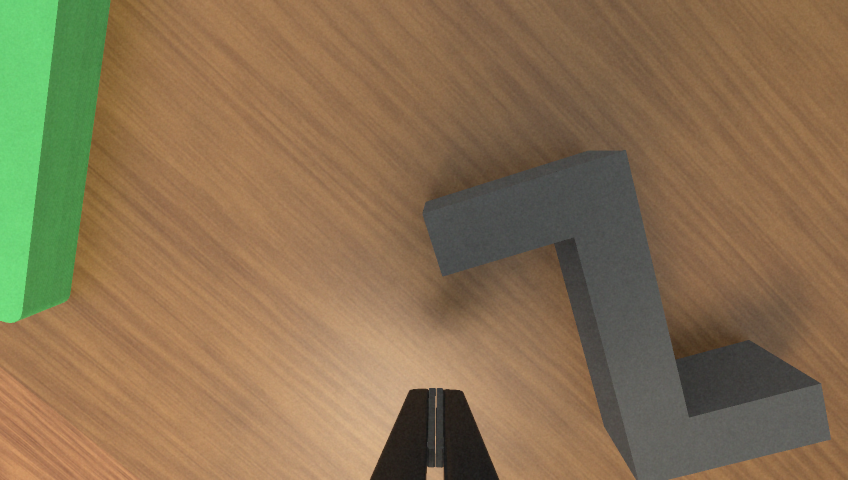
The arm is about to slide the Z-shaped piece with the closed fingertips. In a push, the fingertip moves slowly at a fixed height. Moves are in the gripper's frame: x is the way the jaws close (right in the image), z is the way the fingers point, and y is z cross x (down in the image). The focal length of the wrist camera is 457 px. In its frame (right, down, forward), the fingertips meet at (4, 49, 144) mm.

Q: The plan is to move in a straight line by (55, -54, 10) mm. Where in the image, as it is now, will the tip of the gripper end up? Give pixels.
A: (629, 225)

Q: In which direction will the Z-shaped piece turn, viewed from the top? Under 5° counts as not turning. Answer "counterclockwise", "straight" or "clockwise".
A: clockwise
